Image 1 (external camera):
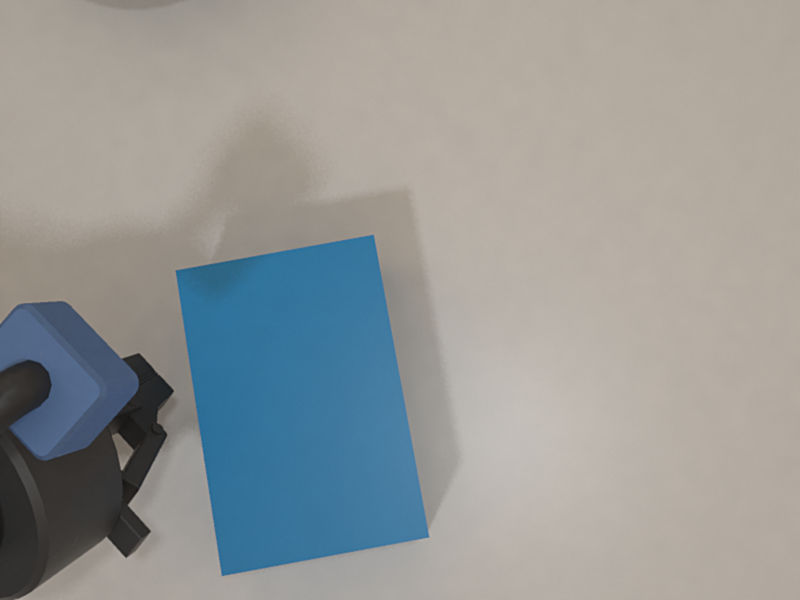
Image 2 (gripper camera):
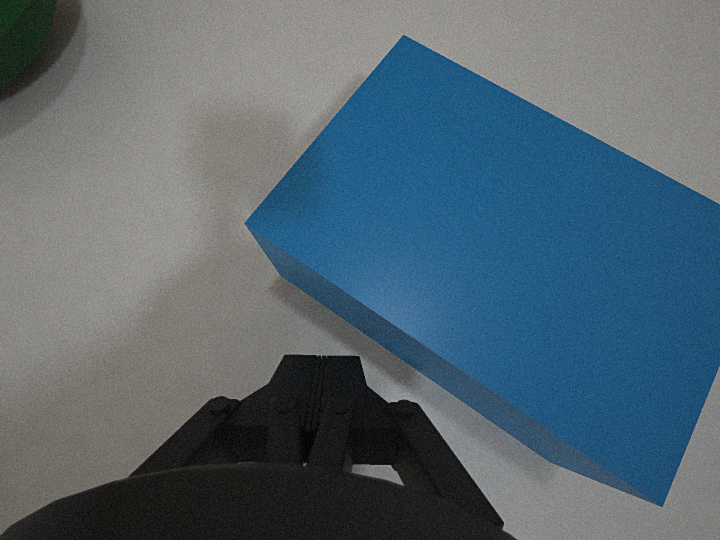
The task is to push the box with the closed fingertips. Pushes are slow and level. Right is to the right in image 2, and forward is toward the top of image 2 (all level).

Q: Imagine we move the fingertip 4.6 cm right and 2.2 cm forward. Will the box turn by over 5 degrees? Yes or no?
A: Yes

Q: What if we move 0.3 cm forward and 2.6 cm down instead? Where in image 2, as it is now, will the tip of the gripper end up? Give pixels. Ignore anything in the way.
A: (328, 364)

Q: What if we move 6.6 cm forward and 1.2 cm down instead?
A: (330, 189)

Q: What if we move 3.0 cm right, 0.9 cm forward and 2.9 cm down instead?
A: (409, 349)

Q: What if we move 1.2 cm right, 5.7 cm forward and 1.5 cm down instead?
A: (362, 214)

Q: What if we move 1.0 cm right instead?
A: (355, 371)
